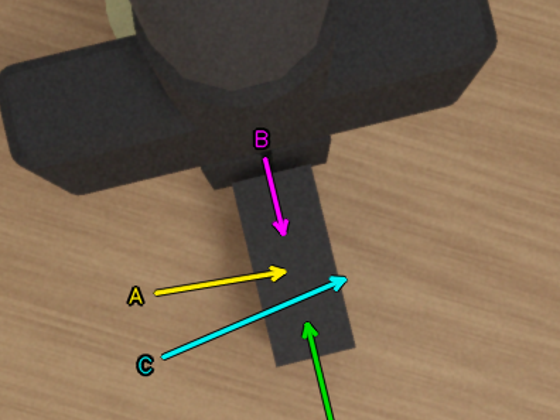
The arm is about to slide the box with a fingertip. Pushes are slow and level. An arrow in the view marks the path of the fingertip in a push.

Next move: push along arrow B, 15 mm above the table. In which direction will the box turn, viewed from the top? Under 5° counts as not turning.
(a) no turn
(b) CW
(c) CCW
a
